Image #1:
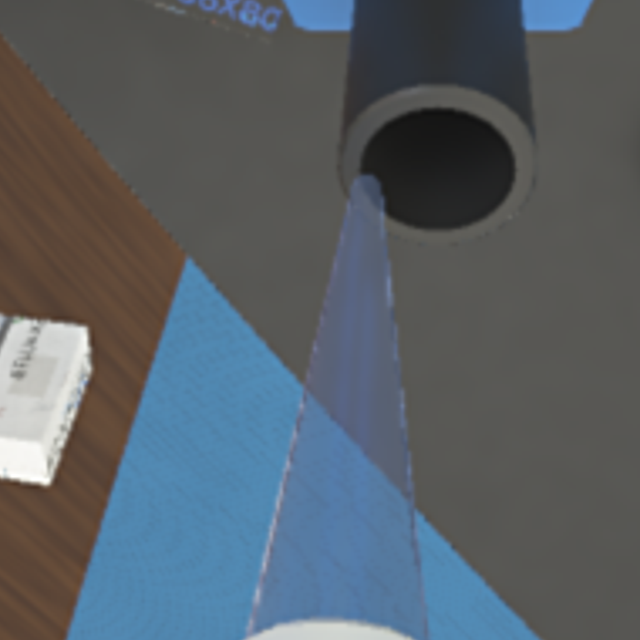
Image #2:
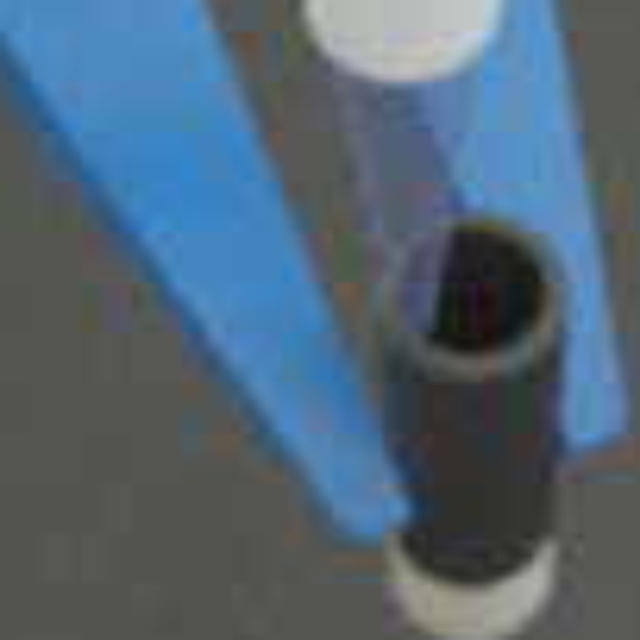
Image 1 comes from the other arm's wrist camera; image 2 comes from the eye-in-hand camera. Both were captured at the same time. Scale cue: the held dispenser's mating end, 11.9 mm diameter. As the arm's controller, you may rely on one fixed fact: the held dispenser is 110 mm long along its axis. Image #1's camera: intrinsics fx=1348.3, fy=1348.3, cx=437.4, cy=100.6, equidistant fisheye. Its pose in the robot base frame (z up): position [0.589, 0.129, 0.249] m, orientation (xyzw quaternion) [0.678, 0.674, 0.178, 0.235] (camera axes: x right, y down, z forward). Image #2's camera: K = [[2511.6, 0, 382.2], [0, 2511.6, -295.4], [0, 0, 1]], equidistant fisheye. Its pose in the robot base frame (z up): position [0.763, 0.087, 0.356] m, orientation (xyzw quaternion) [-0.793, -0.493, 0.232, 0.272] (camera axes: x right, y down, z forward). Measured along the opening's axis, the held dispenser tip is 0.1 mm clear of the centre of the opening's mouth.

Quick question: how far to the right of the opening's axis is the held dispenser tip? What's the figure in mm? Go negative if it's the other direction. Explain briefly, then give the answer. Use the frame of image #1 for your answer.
Leading end at [366, 185], opening at [437, 171]
Gap along the axis ≈ 0.1 mm
Pushed straight in, it lands at [366, 184]
Its miss has a component of 70.5 px to the left
Scale that way ≈ 11.46 px/mm
Offset = 70.5 / 11.46 = 6.2 mm
Final answer: -6.2
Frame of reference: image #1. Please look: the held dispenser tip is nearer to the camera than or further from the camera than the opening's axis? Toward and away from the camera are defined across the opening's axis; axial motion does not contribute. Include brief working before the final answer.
Image #1: leading end at [366, 185], opening at [437, 171]
Image #2: leading end at [414, 326], opening at [472, 290]
Let g be the gap along the axis, d the offset away from image #1's camera, and s the offset to the right in image #1
s ≈ -6.2 mm
In image #1 it looks 1.2 mm out along the axis: 0.61 g + 0.79 d + 0.03 s = 1.2
In image #2 it looks -3.3 mm out along the axis: 0.49 g - 0.81 d + 0.32 s = -3.3
Solving: g = 0.1 mm, d = 1.7 mm
Final answer: Further
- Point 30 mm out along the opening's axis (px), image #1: [437, 432]
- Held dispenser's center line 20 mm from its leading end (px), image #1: [356, 347]
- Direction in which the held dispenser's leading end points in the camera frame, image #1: [0.00, -0.57, 0.82]
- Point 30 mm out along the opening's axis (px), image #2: [473, 107]
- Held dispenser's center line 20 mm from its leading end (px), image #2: [410, 211]
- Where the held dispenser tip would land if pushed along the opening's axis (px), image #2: [415, 327]
